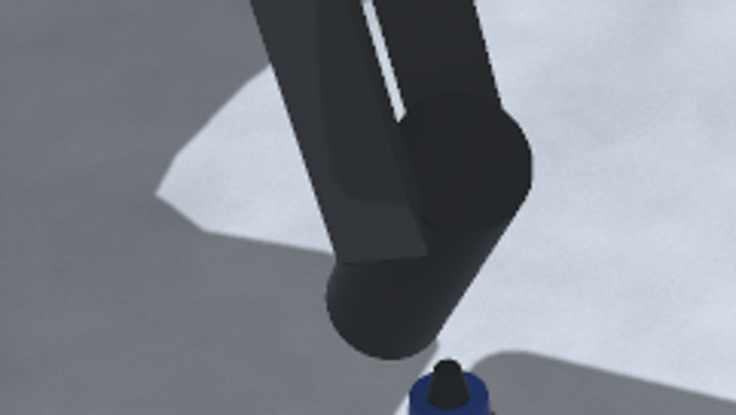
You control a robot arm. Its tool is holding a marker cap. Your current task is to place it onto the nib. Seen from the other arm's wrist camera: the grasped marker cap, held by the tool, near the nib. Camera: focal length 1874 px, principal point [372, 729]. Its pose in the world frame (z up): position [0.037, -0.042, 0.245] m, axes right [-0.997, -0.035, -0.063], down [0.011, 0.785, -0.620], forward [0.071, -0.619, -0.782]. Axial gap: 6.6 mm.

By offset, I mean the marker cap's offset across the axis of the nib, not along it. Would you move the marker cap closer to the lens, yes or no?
Yes

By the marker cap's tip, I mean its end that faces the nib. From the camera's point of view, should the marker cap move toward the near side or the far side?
Toward the near side.

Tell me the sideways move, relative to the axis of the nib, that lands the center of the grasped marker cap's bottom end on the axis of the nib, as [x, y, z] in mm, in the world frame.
[-9.3, 8.1, 0.0]

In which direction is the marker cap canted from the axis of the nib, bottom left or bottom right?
left

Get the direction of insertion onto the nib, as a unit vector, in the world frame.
[0.00, 0.00, -1.00]

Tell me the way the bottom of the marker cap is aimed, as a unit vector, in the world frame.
[0.26, -0.49, -0.83]

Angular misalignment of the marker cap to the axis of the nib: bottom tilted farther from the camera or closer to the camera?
farther

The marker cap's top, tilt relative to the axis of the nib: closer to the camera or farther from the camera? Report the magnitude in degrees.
closer, 31°
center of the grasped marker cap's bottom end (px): [386, 301]
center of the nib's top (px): [447, 367]
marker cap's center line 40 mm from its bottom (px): [445, 192]
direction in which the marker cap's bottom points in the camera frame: [-0.19, 0.14, 0.97]
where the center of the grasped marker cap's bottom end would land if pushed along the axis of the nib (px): [388, 334]
